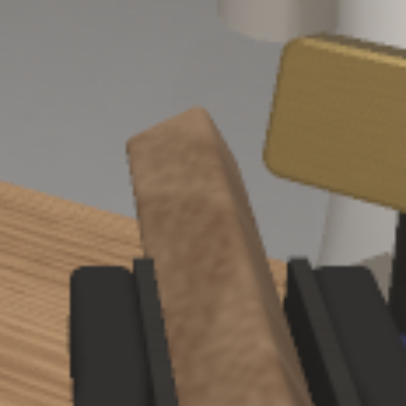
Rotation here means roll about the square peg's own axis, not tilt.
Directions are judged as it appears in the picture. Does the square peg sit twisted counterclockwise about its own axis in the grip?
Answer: Yes
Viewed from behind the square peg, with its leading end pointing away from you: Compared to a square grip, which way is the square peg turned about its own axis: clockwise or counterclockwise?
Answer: Counterclockwise
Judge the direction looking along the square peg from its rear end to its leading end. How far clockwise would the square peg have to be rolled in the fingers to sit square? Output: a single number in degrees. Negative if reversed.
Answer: 30
